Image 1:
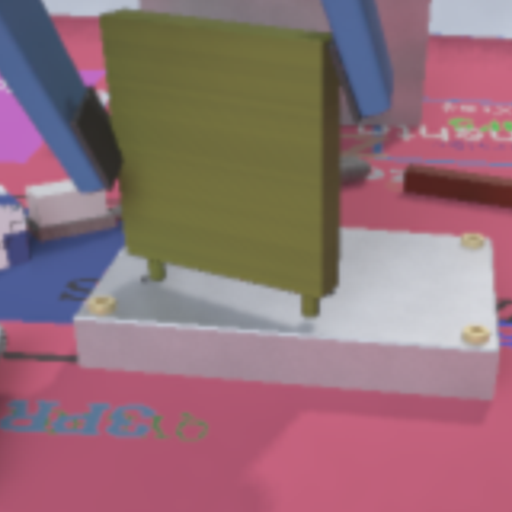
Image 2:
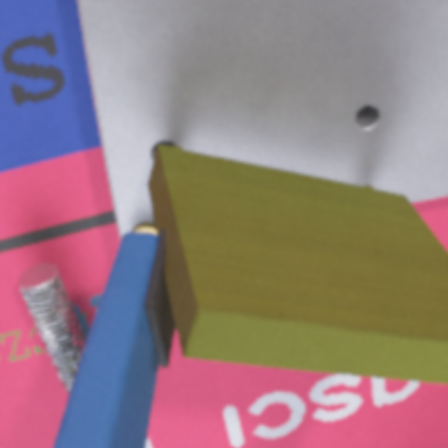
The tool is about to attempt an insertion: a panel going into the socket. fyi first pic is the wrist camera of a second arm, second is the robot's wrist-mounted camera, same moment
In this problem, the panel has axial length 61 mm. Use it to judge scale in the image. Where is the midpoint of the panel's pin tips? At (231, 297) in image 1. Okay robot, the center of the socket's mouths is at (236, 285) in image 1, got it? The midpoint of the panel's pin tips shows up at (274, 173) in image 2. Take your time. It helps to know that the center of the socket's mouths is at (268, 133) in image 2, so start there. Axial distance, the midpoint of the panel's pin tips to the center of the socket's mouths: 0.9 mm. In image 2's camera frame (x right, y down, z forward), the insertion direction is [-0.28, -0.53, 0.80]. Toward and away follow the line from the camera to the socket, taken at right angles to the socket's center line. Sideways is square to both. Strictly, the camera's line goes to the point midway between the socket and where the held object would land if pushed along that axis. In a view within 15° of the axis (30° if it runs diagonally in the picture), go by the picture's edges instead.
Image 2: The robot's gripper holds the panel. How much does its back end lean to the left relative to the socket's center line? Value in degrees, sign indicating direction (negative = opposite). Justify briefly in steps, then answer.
Leading end at (274, 173)
50 mm back along its center line: (344, 311)
If it were straight, that would be at (352, 313)
The difference has a component of 6.6 px to the left
At about 6.19 px/mm, that's 6.6 / 6.19 = 1.1 mm
Its back end leans asin(1.1 / 50) = 1° that way, so its leading end points to the right
Answer: 1
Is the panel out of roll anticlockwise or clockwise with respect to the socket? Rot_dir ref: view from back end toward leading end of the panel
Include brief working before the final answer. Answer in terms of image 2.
Across its leading end, its midline runs from (165, 152) to (373, 194)
Matched to the socket, that would run from (162, 193) to (381, 156)
So it's rolled about 22° clockwise
Answer: clockwise
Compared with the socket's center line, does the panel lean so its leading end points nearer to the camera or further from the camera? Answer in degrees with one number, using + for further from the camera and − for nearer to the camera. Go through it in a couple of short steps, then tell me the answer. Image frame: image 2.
If it were straight, the panel would be seen about 31° from end-on
It's seen about 30° from end-on
Its back end leans 31 - 30 = 1° nearer to the camera, so its leading end points further from the camera
Answer: 1
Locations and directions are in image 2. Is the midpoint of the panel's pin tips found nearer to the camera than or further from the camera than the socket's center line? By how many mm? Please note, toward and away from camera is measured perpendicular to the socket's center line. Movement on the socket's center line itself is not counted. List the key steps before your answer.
Image 2: leading end at (274, 173), socket at (268, 133)
Image 1: leading end at (231, 297), socket at (236, 285)
Let g be the gap along the axis, d the offset away from image 2's camera, and s the offset to the right in image 2
s ≈ -3.2 mm
In image 2 it looks 7.9 mm out along the axis: 0.48 g + 0.88 d + 0.02 s = 7.9
In image 1 it looks -2.9 mm out along the axis: 0.91 g - 0.41 d + 0.09 s = -2.9
Solving: g = 1.0 mm, d = 8.5 mm
Answer: 8.5 mm further
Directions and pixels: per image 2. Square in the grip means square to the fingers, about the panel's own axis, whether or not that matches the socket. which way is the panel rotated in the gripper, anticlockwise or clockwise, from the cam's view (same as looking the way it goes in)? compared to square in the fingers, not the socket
clockwise
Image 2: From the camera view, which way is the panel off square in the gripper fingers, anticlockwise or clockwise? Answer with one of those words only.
clockwise
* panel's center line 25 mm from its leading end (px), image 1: (225, 195)
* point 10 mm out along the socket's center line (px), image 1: (235, 247)
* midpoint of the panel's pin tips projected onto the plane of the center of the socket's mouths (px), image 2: (273, 171)
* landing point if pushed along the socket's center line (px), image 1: (231, 300)
